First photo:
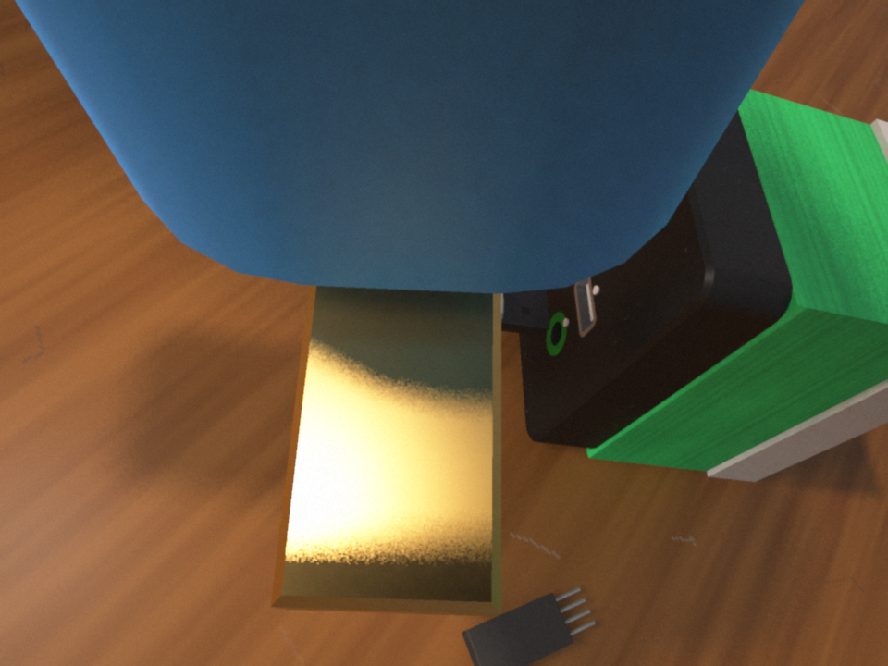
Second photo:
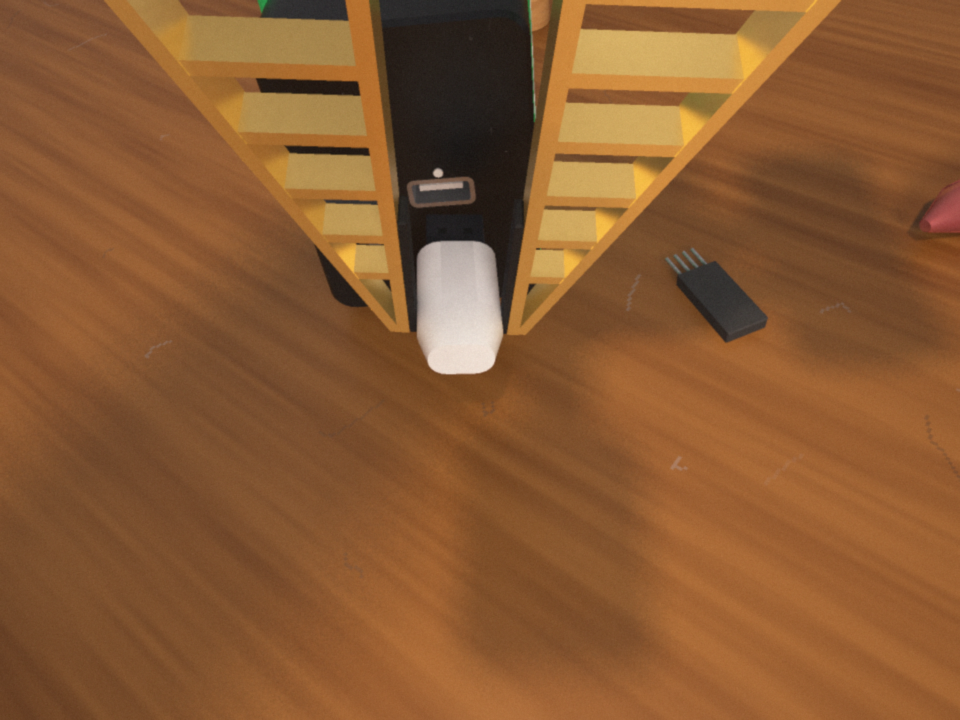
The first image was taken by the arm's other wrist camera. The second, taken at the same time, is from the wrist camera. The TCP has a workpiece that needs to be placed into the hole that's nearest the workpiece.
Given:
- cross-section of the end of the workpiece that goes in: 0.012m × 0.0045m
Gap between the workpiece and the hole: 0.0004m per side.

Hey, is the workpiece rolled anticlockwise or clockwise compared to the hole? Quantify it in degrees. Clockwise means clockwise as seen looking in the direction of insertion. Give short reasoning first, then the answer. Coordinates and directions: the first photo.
Across its tip, its midline runs from [541, 282] to [545, 332]
Matched to the hole, that would run from [540, 284] to [547, 331]
So it's rolled about 7° clockwise
Final answer: clockwise, 7 degrees
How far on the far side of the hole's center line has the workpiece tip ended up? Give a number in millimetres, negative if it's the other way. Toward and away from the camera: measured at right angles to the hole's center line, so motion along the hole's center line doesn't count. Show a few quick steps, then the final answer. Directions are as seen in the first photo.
The first photo: tip at [543, 307], hole at [584, 303]
The second photo: tip at [454, 222], hole at [441, 192]
Let g be the gap along the axis, d the offset away from the first photo's camera, and s the offset downward in the first photo
s ≈ 2.5 mm
In the first photo it looks 8.5 mm out along the axis: 0.89 g + 0.45 d = 8.5
In the second photo it looks 3.0 mm across the axis (right is positive): -0.44 d + 0.9 s = 3.0
Solving: g = 10.4 mm, d = -1.7 mm
Final answer: -1.7
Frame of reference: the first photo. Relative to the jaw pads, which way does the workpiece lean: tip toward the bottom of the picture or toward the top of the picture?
up
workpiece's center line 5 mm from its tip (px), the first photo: [523, 304]
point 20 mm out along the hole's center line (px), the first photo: [502, 288]
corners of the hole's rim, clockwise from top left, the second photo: [411, 185], [468, 180], [471, 199], [415, 203]
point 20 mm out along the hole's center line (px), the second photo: [438, 253]
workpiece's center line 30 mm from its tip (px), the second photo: [459, 323]
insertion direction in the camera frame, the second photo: [0.00, -0.78, 0.63]
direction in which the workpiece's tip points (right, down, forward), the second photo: [-0.06, -0.75, 0.66]
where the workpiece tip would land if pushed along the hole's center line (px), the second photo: [455, 191]
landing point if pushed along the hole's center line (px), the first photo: [586, 314]
